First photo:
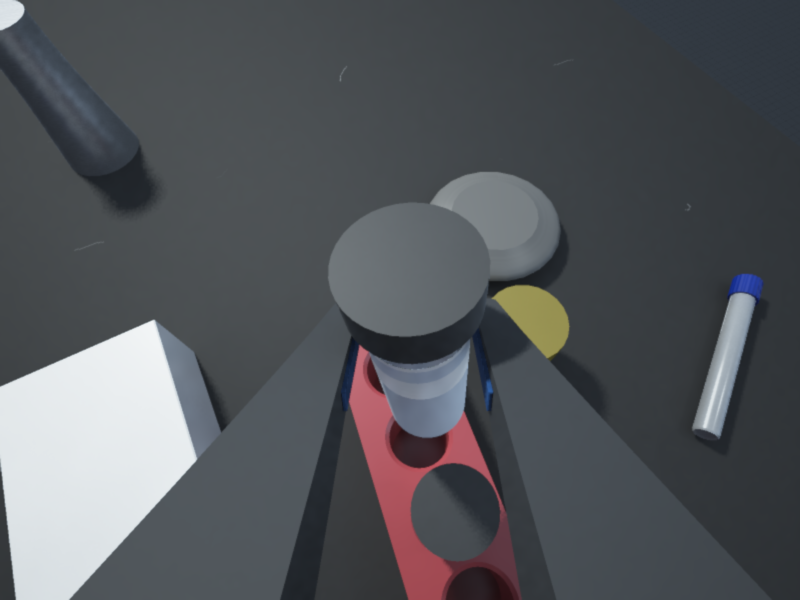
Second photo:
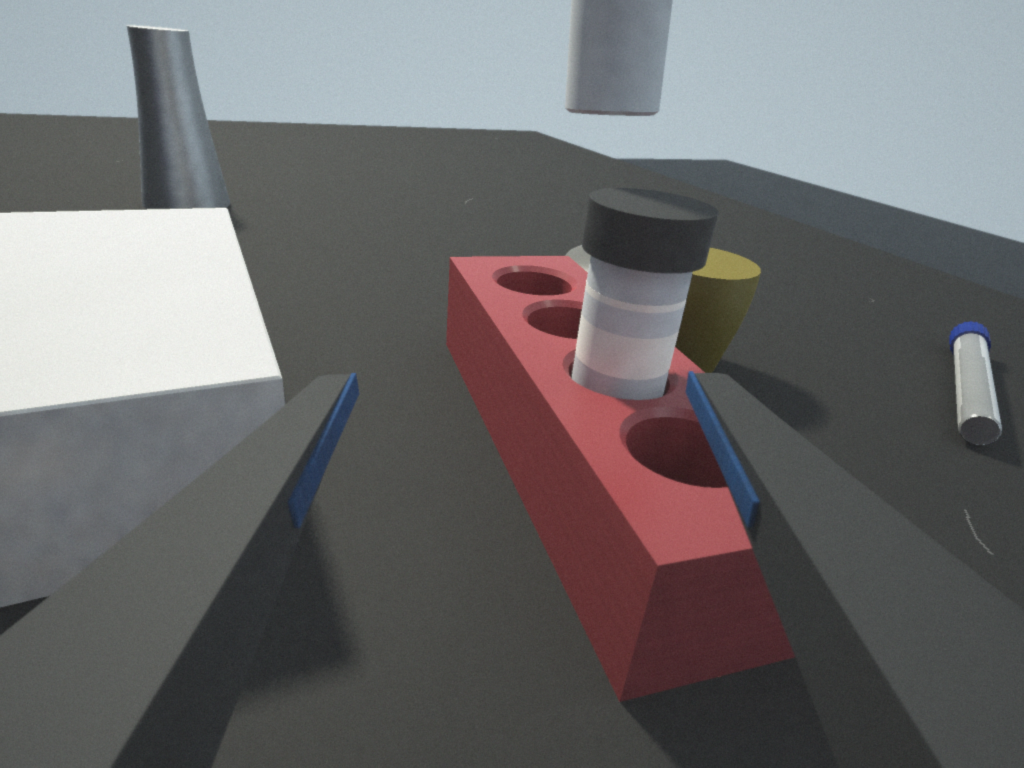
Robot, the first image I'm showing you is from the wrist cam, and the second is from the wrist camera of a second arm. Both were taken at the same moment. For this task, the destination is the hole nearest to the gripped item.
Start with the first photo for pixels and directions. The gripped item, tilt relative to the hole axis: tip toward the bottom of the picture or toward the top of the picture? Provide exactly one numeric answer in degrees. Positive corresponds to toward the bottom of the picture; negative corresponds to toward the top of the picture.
3

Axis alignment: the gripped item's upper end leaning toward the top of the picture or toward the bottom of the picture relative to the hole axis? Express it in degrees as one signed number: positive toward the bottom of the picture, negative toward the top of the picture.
-3

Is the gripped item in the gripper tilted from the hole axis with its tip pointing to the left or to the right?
Right

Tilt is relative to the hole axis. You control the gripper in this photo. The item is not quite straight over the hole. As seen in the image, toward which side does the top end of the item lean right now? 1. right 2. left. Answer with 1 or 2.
2
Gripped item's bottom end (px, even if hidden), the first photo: (427, 401)
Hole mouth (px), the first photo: (419, 436)
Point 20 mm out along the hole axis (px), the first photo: (419, 426)
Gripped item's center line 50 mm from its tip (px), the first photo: (418, 335)
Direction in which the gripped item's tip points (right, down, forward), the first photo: [0.08, 0.50, 0.86]
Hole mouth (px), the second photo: (571, 318)
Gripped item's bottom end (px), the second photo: (611, 113)
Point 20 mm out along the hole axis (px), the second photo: (580, 256)
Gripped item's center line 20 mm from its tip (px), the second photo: (619, 27)
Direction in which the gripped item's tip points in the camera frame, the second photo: [-0.03, 0.90, 0.44]
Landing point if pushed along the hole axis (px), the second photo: (579, 318)
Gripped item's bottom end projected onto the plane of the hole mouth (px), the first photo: (424, 435)

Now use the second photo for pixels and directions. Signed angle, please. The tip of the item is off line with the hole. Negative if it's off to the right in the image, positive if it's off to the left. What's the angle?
-4°

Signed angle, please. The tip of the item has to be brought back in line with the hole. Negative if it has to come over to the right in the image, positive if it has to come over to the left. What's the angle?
4°
